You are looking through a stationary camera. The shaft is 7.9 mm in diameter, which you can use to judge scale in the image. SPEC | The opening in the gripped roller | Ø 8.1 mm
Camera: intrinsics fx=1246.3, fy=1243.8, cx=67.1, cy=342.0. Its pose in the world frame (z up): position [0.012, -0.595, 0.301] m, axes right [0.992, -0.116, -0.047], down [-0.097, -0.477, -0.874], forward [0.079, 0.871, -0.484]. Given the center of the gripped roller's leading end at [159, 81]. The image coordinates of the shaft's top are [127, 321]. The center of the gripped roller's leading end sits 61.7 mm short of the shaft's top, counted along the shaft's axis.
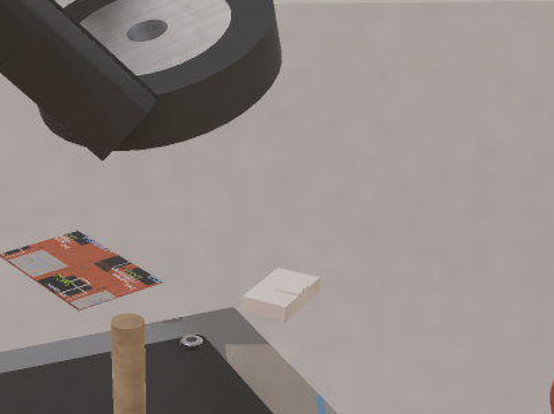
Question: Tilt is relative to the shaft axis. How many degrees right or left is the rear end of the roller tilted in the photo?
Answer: 11° left.

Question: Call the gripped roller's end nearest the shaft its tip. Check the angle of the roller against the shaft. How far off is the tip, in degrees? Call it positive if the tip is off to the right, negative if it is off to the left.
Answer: +11°

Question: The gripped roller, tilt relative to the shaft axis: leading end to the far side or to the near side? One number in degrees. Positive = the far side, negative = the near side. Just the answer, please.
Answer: 13

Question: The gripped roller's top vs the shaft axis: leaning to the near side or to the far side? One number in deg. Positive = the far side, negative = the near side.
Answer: -13

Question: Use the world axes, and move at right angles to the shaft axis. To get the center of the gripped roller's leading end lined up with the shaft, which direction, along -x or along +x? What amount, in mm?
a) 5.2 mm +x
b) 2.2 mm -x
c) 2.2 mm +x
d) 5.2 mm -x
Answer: d

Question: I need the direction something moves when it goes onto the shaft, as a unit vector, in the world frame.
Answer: [0.00, 0.00, -1.00]

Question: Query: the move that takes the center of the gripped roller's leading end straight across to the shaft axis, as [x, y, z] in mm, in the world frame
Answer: [-5.2, 15.9, 0.0]

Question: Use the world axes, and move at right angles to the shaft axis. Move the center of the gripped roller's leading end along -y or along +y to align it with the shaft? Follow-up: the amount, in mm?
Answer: +y, 15.9 mm

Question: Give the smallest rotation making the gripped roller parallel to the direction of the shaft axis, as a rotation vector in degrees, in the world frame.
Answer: [-11, 13, 0]

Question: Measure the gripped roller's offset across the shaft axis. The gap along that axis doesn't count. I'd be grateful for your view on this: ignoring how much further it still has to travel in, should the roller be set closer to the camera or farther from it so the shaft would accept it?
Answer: farther

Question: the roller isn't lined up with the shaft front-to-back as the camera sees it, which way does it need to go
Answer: back, away from the camera
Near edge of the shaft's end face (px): [127, 329]
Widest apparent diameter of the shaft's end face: 34 px
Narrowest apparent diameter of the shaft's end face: 16 px
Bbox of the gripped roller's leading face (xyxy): [40, 17, 282, 153]
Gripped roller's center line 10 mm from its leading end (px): [148, 36]
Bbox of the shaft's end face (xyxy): [110, 313, 144, 329]
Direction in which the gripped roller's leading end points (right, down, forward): [0.25, 0.72, 0.64]
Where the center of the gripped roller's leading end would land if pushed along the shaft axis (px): [162, 351]
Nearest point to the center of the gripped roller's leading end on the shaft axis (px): [120, 60]
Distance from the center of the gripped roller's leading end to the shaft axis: 16.7 mm
